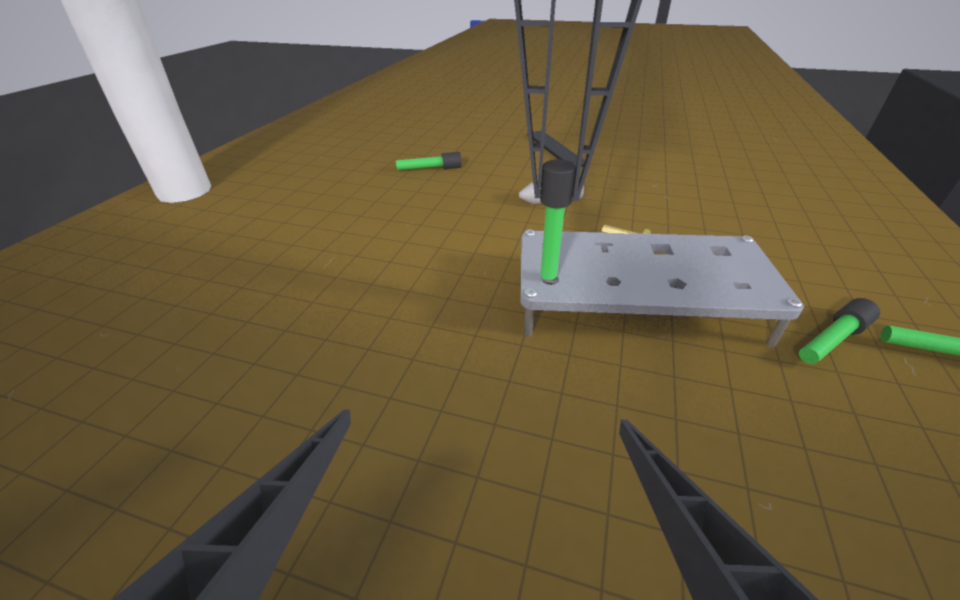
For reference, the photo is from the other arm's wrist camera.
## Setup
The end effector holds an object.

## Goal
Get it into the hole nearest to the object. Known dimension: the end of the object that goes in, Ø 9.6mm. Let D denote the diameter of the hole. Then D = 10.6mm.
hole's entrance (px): (550, 279)
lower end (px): (548, 274)
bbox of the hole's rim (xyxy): [540, 273, 559, 284]
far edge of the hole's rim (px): (550, 273)
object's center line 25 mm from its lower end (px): (552, 237)
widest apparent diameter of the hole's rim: 18 px
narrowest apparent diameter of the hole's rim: 11 px
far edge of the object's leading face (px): (549, 269)
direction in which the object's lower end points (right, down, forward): [0.01, 0.77, 0.63]
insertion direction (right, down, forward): [0.01, 0.77, 0.63]
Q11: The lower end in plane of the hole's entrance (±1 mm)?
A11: no
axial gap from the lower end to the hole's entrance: 2.8 mm
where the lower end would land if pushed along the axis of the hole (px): (548, 278)
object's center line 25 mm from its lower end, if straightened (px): (552, 237)
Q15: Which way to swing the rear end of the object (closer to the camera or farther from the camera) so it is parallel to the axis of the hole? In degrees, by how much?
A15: 0 degrees
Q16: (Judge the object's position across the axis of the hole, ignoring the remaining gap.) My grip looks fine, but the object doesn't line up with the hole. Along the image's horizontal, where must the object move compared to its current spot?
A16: To the right of it.
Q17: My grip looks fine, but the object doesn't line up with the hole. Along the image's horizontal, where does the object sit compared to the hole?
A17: To the left of it.
